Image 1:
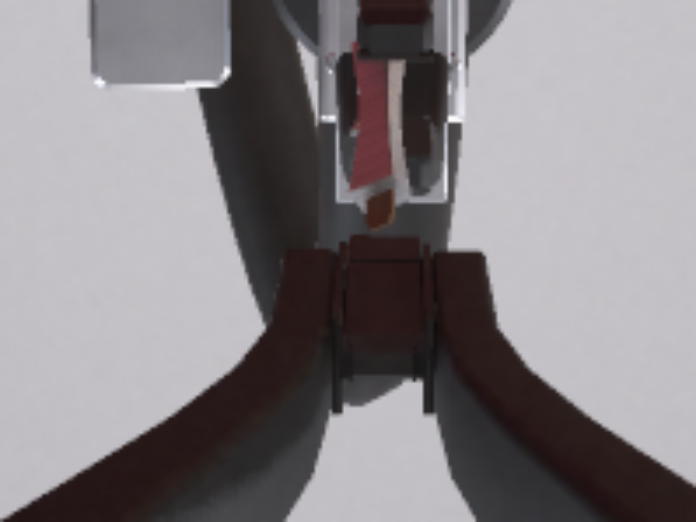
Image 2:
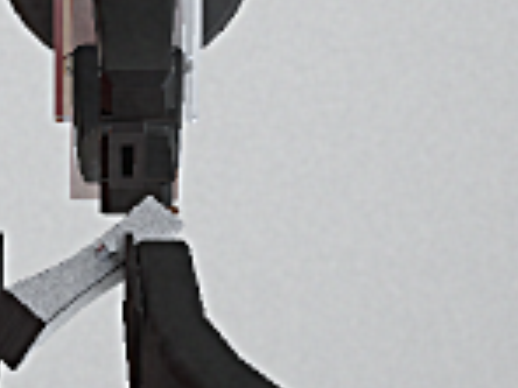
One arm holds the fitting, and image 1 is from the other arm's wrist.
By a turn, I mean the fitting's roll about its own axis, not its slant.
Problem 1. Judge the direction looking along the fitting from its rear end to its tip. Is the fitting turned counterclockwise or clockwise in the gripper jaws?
clockwise
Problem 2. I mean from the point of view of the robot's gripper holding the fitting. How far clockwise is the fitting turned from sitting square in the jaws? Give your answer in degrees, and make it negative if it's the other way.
31.2
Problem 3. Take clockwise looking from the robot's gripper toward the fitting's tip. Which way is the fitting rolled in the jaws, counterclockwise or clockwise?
clockwise
